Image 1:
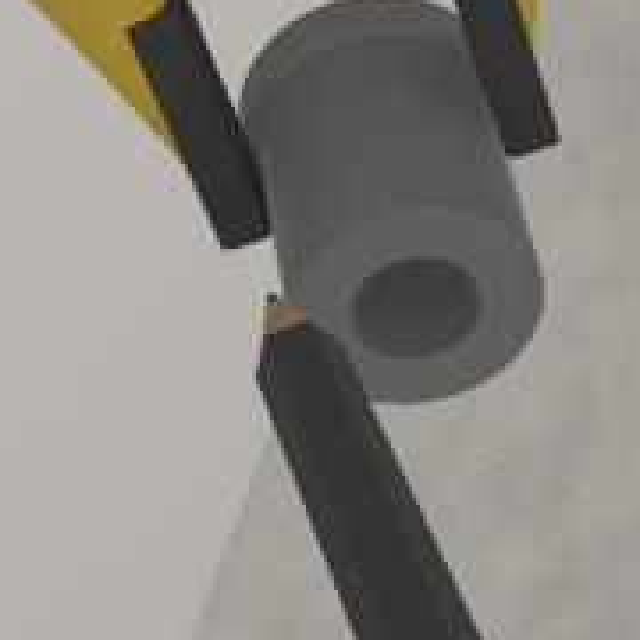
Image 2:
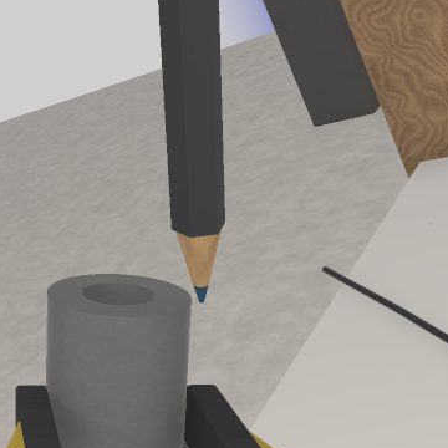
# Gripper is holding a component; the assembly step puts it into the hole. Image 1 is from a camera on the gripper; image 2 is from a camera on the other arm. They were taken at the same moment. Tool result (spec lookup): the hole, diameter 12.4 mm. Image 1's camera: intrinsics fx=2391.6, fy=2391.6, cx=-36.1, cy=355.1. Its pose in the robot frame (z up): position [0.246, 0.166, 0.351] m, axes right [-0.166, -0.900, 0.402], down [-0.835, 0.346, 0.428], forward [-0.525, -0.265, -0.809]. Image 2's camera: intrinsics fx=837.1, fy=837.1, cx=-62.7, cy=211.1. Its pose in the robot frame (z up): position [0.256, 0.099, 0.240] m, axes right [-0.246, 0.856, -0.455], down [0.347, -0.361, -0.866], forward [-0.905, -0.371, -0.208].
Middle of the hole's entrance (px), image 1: [415, 309]
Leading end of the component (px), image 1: [271, 296]
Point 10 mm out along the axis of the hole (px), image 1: [432, 379]
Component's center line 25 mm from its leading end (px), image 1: [324, 419]
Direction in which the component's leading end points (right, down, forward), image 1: [-0.06, -0.43, 0.90]
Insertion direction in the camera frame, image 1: [-0.01, -0.65, 0.76]
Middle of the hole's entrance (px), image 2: [118, 293]
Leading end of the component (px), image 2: [201, 301]
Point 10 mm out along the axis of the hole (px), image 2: [120, 236]
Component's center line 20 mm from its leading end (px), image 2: [196, 188]
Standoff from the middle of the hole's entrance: 1 mm
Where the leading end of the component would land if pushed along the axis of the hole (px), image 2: [201, 307]
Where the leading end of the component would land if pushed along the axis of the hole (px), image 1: [270, 289]
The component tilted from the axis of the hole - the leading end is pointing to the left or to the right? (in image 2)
Right
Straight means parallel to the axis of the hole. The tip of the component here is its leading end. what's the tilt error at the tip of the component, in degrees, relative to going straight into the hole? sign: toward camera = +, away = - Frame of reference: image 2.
-14.3°
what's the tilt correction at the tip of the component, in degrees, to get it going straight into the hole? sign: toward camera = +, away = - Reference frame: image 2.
+14.3°
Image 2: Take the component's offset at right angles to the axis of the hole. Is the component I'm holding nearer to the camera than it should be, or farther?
It's nearer than it should be.
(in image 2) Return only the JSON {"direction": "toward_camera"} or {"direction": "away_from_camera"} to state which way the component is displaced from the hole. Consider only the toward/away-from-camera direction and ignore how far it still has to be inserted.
{"direction": "toward_camera"}
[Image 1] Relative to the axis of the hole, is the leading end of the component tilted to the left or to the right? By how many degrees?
Left, 6.7°
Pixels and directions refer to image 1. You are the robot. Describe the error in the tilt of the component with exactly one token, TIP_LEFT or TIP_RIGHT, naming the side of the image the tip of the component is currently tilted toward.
TIP_LEFT
